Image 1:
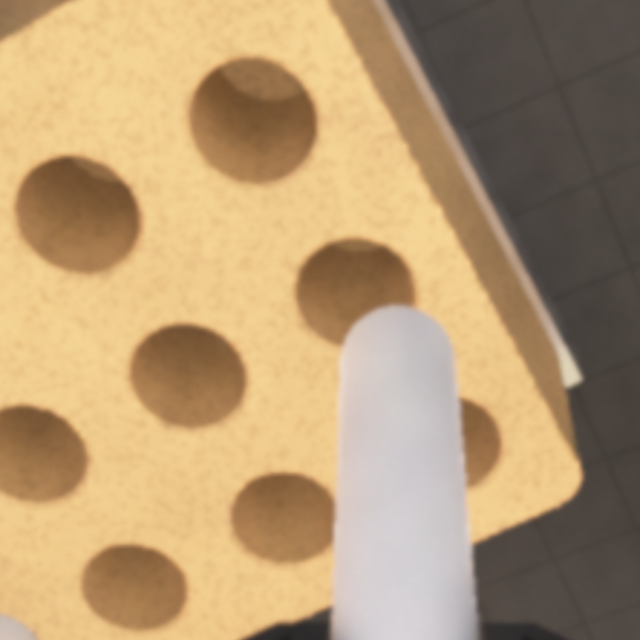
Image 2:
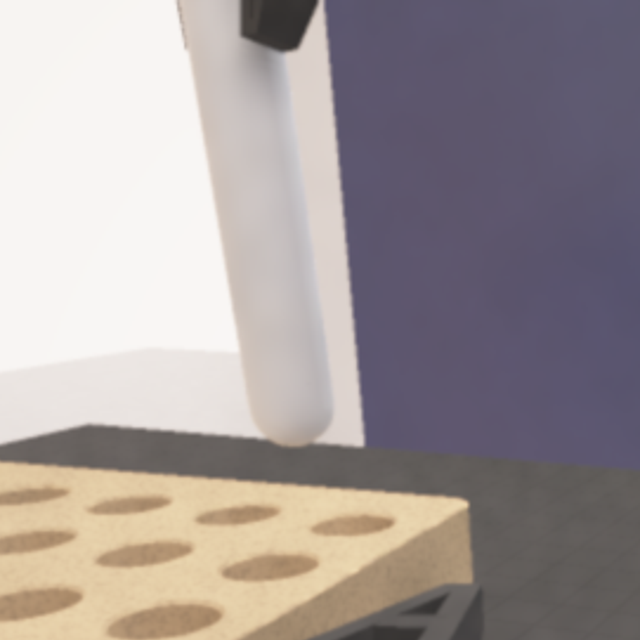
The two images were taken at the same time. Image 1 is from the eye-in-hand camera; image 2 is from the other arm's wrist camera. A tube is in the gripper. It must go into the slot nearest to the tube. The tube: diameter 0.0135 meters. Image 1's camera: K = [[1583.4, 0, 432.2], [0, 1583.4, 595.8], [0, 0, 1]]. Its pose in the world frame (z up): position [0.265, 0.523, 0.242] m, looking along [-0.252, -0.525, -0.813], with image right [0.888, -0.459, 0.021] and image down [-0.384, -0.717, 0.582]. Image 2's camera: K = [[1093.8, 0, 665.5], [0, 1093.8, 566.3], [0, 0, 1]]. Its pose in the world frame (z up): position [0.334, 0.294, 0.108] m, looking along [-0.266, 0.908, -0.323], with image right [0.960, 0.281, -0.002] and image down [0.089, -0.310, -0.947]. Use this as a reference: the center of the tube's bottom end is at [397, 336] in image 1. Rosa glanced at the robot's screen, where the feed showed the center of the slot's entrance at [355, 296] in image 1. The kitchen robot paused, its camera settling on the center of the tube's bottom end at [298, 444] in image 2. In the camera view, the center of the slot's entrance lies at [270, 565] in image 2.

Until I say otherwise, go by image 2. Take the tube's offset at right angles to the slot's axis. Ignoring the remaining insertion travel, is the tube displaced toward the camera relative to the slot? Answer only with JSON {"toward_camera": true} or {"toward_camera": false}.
{"toward_camera": true}
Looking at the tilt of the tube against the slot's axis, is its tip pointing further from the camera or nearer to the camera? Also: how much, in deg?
Further, 2 degrees
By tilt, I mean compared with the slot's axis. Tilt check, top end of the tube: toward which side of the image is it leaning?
Left
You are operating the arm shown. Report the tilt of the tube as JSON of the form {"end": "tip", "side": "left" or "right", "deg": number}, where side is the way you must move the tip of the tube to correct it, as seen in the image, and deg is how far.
{"end": "tip", "side": "left", "deg": 2}
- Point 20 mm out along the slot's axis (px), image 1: [352, 366]
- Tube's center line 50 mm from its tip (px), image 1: [403, 594]
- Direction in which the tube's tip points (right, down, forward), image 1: [-0.03, -0.62, 0.78]
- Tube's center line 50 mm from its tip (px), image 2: [247, 118]
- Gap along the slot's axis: 21.3 mm
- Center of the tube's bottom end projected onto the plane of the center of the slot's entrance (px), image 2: [311, 565]
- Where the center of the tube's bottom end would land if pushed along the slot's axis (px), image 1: [396, 263]
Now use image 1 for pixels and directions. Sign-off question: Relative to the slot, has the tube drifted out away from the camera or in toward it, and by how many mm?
In toward the camera, 4.9 mm
